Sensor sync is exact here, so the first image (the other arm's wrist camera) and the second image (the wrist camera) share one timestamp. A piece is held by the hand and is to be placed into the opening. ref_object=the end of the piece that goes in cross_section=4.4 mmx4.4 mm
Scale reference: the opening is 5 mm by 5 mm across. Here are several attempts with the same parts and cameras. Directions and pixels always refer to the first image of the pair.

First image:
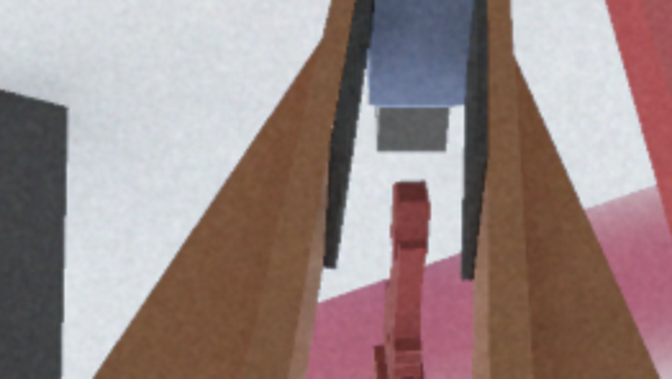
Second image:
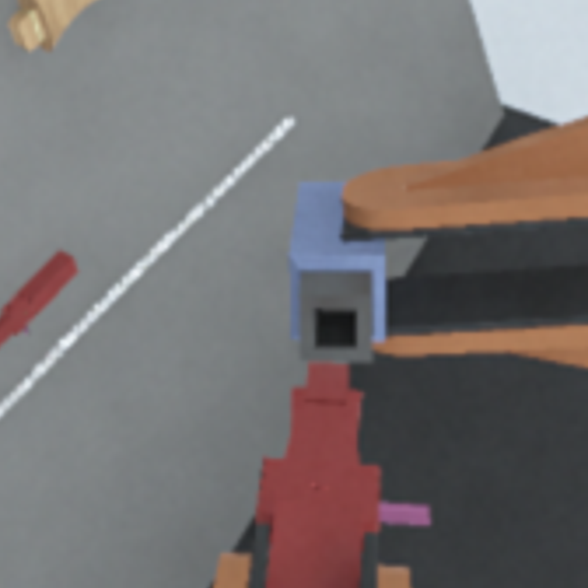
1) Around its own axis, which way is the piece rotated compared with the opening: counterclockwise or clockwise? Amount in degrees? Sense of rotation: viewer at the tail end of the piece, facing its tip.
4 degrees clockwise

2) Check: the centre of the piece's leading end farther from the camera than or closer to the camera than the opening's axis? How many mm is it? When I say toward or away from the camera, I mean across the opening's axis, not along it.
1 mm farther

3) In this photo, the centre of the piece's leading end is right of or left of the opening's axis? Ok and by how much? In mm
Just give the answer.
1 mm right

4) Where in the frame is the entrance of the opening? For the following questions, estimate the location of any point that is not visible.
[409, 129]

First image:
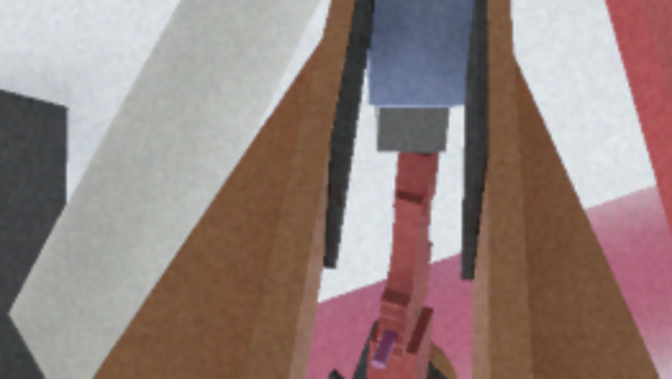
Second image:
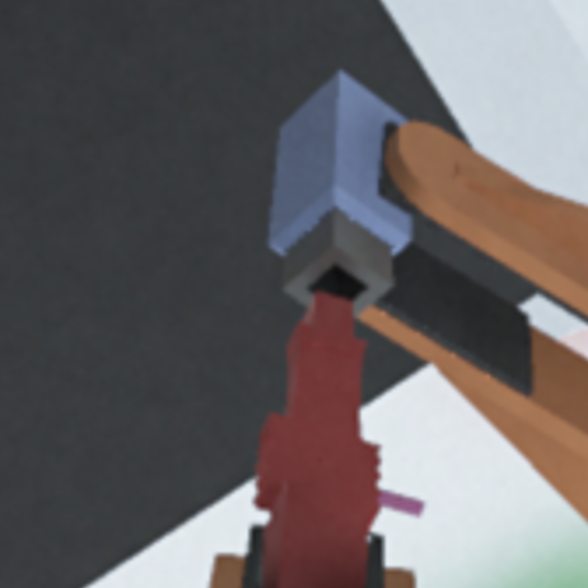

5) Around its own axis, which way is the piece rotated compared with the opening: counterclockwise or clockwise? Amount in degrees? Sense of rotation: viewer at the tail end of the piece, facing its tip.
21 degrees counterclockwise

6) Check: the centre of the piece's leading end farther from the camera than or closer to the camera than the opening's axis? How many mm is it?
0 mm

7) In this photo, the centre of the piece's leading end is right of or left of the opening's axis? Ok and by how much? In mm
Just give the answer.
1 mm right

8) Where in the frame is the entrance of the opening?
[409, 129]

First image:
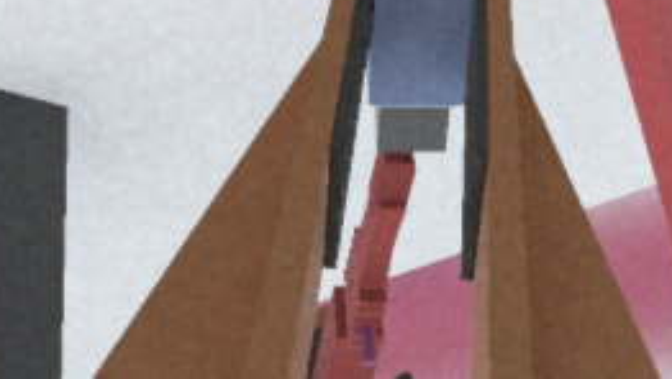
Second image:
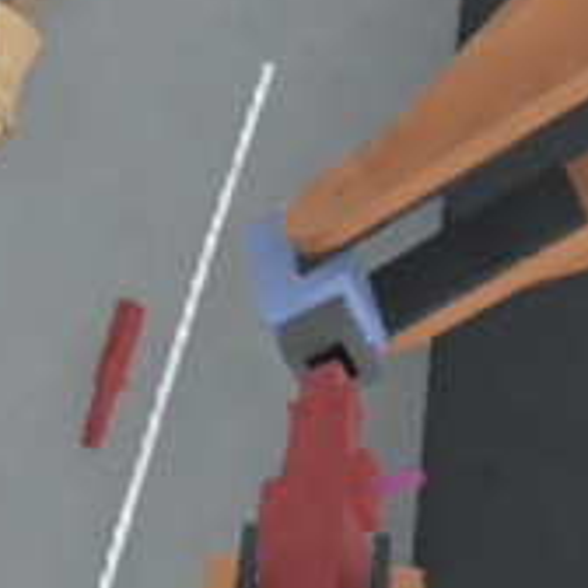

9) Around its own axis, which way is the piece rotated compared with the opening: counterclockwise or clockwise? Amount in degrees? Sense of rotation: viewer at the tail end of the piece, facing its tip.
4 degrees clockwise

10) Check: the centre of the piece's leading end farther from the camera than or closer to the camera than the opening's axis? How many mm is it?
0 mm

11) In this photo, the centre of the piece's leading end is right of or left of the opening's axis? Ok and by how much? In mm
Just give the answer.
1 mm left

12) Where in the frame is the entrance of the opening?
[409, 129]
